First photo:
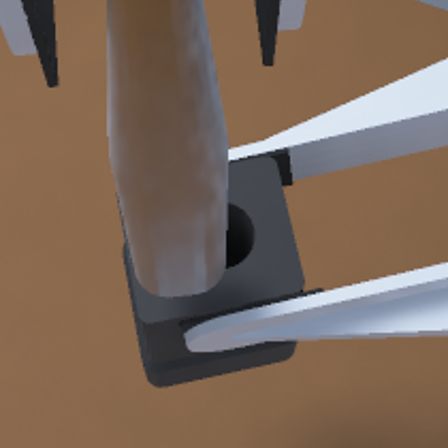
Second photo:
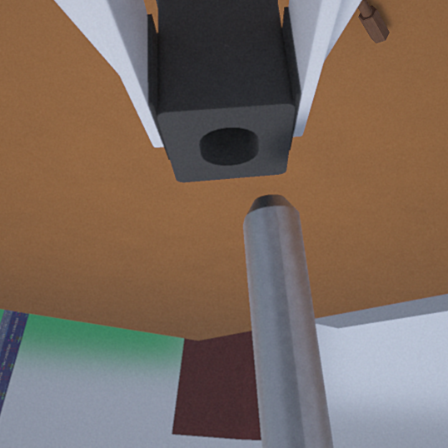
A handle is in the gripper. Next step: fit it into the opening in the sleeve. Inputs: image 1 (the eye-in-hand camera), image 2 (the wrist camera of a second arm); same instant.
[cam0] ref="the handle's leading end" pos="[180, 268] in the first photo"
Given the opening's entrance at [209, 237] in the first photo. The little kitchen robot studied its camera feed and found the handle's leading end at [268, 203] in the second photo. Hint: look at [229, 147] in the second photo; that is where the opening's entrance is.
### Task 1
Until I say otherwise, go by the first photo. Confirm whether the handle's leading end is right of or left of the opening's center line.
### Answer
Left
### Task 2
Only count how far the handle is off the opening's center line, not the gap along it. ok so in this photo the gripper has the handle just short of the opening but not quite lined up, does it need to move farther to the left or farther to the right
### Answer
farther to the right
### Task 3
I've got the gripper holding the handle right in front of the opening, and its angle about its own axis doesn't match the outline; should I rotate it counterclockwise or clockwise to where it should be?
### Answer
Rotate it 5.6° counterclockwise.
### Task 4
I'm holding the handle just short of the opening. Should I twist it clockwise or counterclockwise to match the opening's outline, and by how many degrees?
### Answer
Counterclockwise, 5.6 degrees.
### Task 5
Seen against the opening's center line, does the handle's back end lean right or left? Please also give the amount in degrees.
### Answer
0.0°
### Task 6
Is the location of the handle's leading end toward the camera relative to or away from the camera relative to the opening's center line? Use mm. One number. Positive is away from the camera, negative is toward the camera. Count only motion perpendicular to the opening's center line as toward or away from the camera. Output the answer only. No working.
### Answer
-8.3
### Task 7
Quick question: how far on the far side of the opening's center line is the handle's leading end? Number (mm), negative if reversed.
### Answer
-8.3
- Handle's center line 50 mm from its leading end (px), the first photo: [171, 171]
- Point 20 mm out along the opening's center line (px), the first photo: [209, 203]
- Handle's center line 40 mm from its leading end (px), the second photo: [292, 410]
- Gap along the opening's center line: 10.8 mm
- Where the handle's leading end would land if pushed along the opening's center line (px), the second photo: [263, 159]
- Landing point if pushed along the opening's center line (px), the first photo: [182, 284]
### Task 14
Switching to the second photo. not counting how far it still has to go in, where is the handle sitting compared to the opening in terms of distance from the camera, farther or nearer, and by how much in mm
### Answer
farther, 6.8 mm
